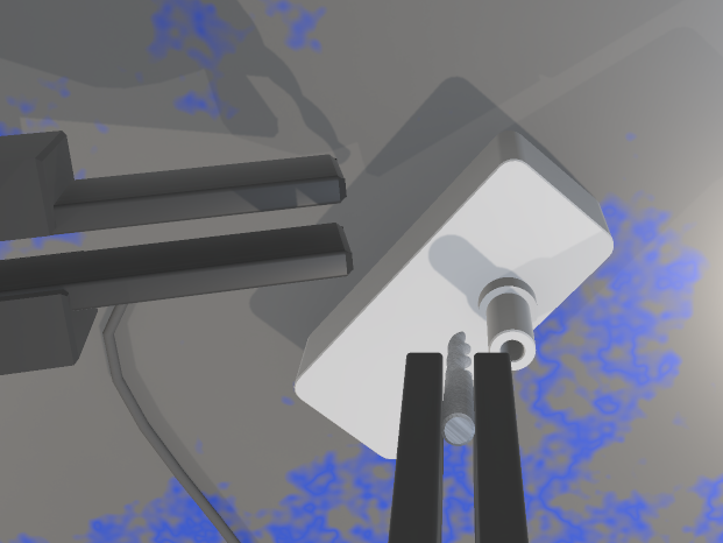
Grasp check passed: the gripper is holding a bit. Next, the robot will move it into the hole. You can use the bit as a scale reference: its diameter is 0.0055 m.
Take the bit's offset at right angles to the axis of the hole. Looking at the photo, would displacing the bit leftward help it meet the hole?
No

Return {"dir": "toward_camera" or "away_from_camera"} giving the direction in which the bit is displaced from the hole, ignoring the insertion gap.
{"dir": "toward_camera"}

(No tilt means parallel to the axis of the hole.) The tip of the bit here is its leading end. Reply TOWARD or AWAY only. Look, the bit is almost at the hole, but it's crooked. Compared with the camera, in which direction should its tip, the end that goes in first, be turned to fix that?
TOWARD

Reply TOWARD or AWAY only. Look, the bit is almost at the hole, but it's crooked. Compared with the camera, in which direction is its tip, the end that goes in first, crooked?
AWAY

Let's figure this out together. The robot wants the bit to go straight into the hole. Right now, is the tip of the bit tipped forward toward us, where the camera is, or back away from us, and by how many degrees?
Back away from us, 19 degrees.
